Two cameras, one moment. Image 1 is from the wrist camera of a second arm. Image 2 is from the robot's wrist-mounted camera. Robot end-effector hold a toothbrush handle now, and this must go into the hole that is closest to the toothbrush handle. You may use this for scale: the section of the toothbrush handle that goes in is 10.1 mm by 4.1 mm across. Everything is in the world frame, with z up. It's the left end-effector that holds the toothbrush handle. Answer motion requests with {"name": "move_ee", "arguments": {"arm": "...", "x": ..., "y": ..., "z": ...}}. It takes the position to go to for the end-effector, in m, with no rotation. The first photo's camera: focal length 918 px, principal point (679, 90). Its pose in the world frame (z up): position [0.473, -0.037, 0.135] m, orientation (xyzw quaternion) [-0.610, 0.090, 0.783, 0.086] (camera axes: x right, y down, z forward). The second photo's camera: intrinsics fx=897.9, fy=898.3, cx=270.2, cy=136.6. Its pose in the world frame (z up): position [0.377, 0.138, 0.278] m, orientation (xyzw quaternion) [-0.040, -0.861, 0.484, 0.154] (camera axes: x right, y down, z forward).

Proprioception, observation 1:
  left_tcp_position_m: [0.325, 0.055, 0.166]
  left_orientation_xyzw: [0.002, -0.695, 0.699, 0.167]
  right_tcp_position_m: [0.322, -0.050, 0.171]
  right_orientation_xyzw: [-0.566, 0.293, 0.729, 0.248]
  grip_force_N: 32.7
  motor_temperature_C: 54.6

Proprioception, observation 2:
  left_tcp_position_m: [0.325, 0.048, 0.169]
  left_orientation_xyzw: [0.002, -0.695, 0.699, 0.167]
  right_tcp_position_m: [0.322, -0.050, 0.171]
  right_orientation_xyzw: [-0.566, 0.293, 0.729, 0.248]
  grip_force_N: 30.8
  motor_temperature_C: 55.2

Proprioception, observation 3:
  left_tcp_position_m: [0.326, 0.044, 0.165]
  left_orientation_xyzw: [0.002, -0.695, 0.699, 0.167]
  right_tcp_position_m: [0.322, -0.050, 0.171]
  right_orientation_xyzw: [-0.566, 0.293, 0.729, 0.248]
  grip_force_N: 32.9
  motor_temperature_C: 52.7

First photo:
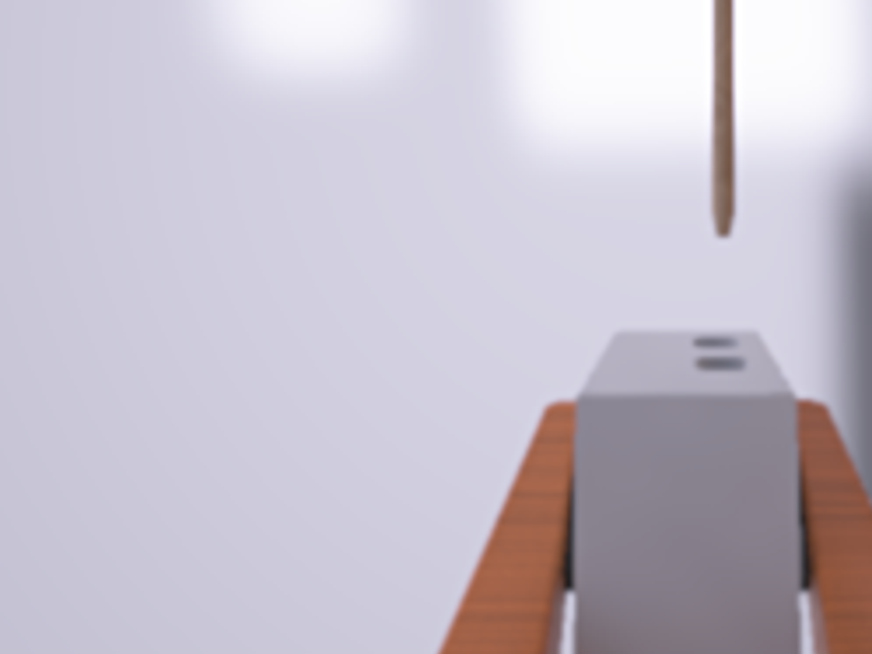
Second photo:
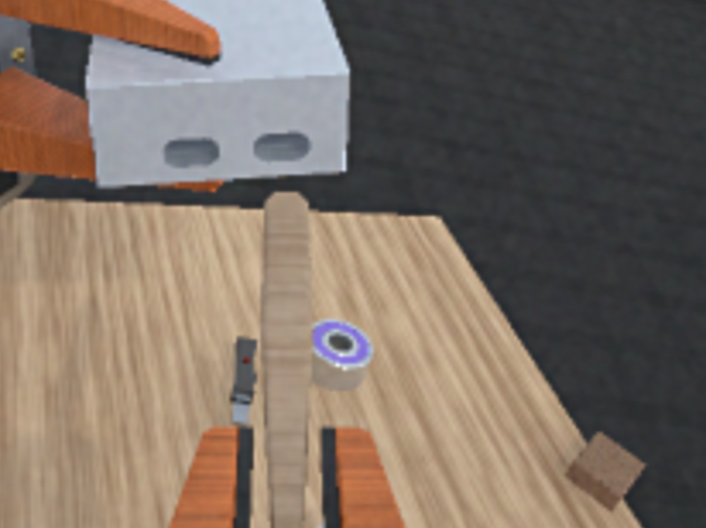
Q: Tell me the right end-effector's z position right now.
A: 0.171
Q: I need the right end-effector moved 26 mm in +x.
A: {"name": "move_ee", "arguments": {"arm": "right", "x": 0.348, "y": -0.050, "z": 0.171}}
